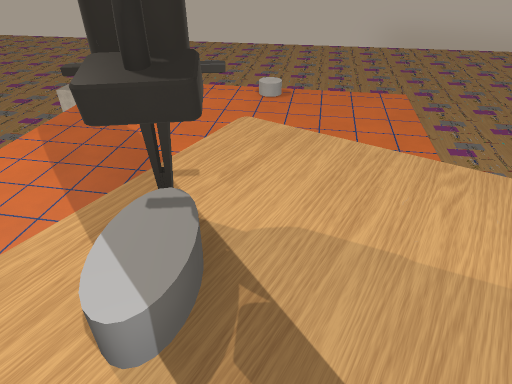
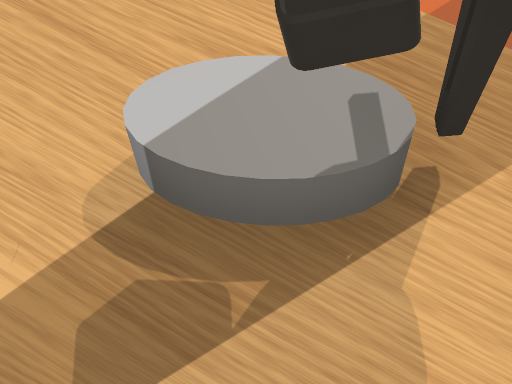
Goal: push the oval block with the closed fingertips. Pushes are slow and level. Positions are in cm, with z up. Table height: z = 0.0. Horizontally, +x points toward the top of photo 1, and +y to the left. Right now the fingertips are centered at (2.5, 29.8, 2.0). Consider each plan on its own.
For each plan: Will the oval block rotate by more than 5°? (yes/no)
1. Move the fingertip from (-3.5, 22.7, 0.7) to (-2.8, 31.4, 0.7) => yes
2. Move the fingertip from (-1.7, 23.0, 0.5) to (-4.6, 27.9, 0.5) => no
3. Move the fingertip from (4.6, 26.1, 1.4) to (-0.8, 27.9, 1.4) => no
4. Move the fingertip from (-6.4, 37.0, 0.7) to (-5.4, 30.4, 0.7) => no
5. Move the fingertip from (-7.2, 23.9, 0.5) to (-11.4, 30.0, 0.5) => yes
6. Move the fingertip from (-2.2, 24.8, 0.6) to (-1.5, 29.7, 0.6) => yes
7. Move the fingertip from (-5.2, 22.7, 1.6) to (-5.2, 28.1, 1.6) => no
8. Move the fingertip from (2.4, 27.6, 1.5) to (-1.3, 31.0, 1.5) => yes
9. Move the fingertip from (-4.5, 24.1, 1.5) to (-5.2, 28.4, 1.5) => no
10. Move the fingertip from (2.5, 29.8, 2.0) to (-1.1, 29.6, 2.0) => no
